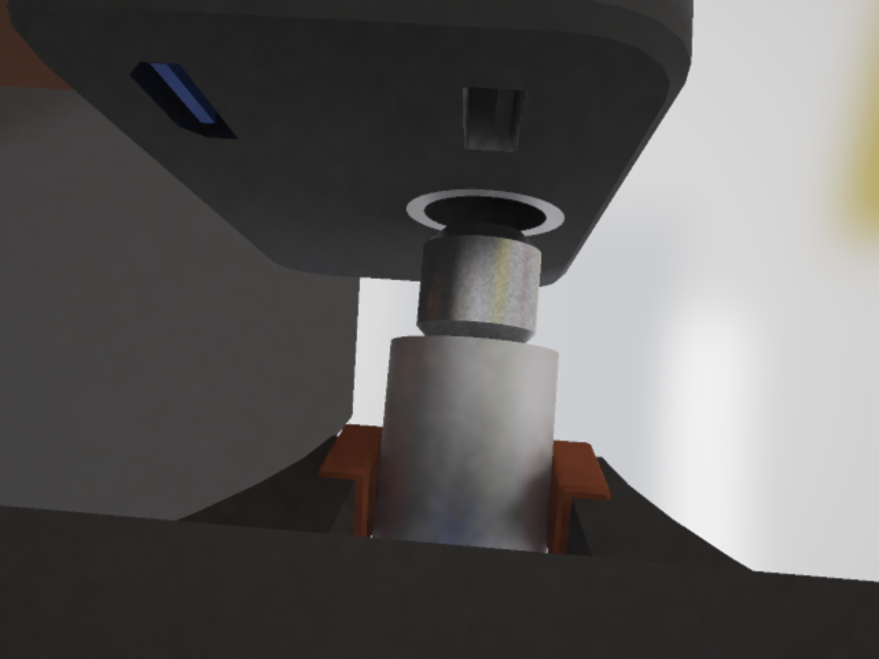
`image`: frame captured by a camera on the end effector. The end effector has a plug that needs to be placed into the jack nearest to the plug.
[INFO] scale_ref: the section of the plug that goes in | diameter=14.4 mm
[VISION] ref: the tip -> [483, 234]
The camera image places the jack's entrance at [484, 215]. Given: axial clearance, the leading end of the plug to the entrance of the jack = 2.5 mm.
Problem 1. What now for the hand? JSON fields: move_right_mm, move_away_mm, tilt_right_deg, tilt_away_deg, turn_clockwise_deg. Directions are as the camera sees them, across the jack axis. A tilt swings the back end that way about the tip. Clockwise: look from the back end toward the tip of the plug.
{"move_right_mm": 0.0, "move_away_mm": 0.3, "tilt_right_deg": 0, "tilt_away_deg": 0, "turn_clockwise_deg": 0}

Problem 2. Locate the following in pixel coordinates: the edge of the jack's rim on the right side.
[546, 219]

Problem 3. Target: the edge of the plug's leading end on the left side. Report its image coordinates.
[442, 231]

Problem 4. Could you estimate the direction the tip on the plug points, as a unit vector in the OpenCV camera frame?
[0.09, -0.99, 0.13]

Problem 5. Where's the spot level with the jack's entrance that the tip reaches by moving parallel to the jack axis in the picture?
[484, 214]
